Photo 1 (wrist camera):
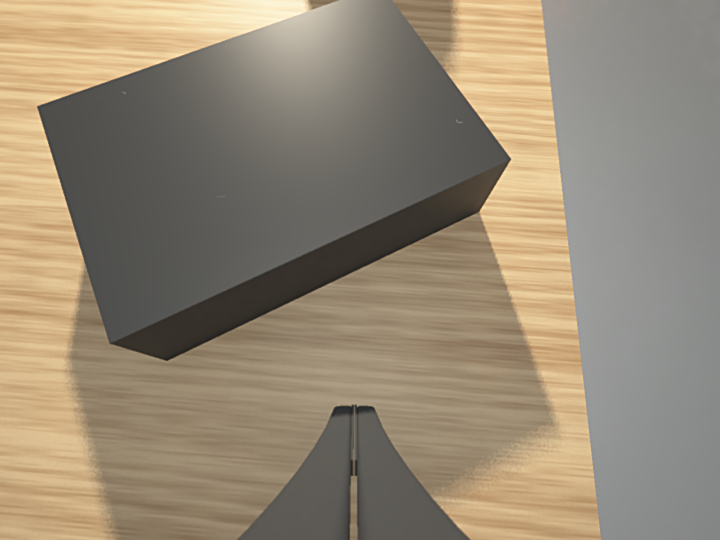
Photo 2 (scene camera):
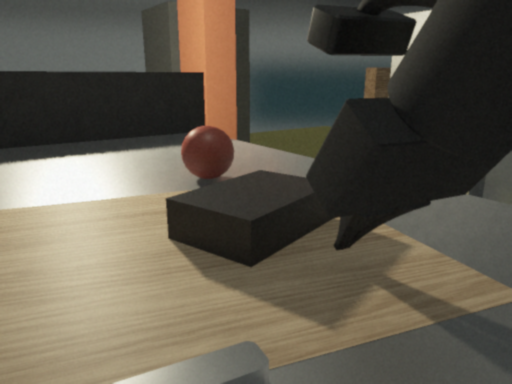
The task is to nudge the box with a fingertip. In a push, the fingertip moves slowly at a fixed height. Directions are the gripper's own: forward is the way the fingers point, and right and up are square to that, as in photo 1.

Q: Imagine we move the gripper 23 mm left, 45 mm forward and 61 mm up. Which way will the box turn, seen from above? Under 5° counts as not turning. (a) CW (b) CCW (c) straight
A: c

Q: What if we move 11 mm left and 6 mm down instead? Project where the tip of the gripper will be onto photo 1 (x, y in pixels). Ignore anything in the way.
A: [321, 426]
